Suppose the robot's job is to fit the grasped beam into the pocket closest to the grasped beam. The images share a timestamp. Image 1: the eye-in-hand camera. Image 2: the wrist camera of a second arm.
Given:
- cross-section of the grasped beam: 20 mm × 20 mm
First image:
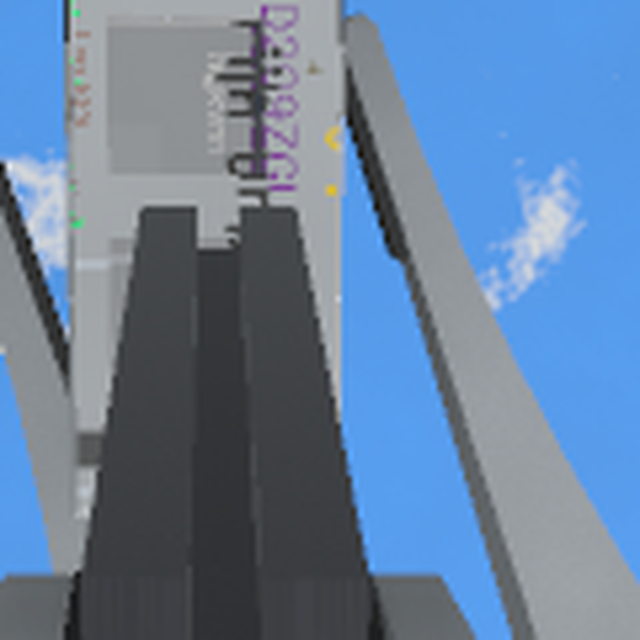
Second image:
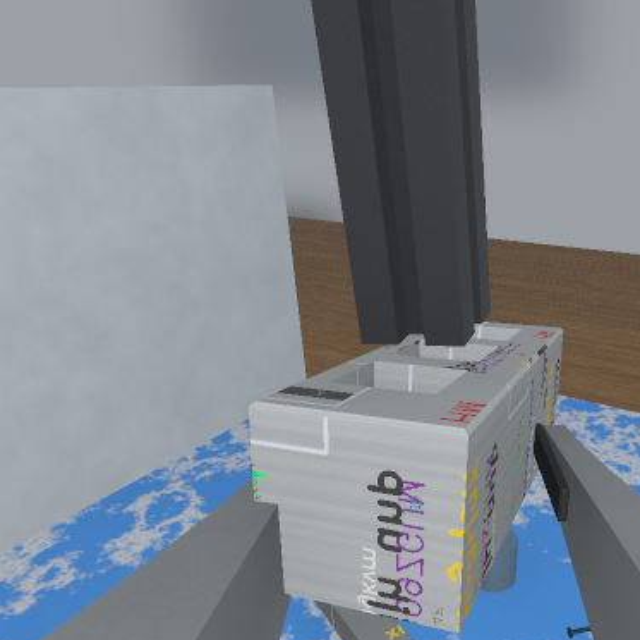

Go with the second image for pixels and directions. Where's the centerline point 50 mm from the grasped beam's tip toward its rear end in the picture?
(400,27)
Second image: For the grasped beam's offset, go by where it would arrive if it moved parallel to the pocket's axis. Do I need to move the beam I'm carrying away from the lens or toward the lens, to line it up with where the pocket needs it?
I need to move it toward the lens.
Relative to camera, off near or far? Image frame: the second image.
Far
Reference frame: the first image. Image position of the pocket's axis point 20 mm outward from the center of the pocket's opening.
(195,325)
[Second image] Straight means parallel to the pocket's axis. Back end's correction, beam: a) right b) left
a
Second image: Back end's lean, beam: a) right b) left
b
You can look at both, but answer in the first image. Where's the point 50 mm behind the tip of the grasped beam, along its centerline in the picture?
(220,394)
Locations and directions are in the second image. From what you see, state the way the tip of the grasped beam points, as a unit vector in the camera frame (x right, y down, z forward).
[0.09, 0.89, 0.45]
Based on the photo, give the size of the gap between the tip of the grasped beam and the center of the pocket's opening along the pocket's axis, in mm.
9.1 mm
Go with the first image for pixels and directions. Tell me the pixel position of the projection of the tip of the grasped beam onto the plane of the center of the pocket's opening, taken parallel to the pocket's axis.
(214,279)
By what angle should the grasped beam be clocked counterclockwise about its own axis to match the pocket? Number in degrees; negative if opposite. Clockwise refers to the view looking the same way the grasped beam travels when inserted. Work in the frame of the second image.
0
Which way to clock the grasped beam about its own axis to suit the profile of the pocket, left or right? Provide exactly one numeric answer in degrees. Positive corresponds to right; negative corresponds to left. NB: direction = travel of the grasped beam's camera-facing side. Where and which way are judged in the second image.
0
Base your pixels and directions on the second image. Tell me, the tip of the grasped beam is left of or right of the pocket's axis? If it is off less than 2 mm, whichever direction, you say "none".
right
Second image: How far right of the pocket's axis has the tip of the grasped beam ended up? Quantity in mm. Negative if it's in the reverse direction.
5.0
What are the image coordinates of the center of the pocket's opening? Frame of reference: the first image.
(187,315)
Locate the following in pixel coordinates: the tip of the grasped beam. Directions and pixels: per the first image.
(218,282)
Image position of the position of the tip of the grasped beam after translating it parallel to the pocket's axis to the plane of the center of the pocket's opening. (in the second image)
(427,372)
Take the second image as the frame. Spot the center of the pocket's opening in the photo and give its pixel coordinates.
(402,375)
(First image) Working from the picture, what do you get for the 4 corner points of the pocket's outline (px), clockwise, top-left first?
(109,237), (264,237), (264,390), (110,392)
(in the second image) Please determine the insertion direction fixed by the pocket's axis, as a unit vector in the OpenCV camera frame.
[-0.03, 0.95, 0.30]
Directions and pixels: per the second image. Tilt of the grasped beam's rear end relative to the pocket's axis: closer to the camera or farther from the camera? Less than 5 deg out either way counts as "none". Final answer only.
closer
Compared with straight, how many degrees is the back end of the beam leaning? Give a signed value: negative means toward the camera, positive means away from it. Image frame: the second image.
-9°
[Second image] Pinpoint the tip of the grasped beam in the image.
(428,327)
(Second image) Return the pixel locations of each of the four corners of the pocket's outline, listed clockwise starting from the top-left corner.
(328,382), (374,360), (468,370), (436,394)
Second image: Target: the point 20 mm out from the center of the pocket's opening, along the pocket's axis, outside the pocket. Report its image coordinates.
(403,270)
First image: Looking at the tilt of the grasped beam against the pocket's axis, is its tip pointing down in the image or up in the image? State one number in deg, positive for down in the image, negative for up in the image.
-11
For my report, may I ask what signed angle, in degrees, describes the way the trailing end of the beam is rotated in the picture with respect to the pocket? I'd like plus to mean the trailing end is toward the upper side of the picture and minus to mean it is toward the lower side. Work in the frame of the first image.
-11°
